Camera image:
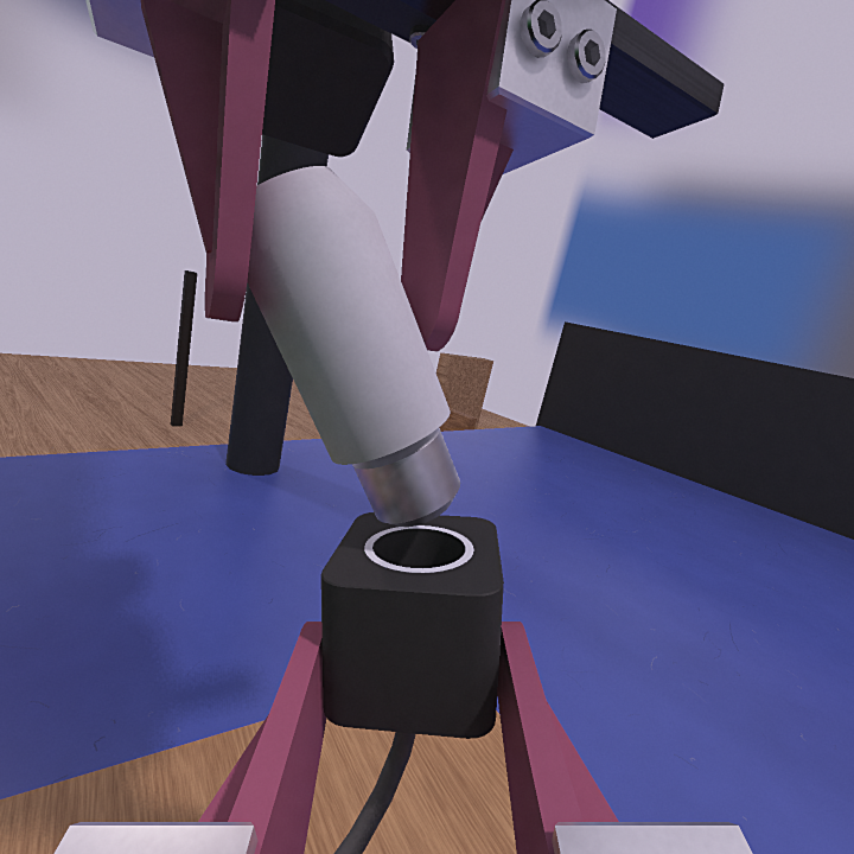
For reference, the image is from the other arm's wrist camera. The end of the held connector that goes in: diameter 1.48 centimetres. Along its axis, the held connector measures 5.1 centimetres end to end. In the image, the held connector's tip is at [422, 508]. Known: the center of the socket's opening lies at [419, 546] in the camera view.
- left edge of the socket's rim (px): [372, 545]
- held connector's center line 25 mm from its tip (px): [362, 367]
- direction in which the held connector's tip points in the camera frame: [0.36, 0.89, 0.29]
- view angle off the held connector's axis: 65 degrees
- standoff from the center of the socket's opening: 6 mm
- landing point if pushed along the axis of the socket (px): [421, 541]

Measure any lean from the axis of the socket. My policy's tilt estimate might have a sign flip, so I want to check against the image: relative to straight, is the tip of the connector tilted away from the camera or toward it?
The tip is tilted away from the camera.

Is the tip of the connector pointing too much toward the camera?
No

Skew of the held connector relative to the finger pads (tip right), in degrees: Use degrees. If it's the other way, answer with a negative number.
30

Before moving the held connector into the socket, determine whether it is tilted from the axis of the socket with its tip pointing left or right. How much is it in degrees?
22 degrees right

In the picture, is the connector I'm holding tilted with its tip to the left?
No

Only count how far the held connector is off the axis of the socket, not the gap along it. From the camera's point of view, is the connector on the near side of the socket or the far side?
The far side.

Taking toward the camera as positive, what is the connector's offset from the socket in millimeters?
-2 mm
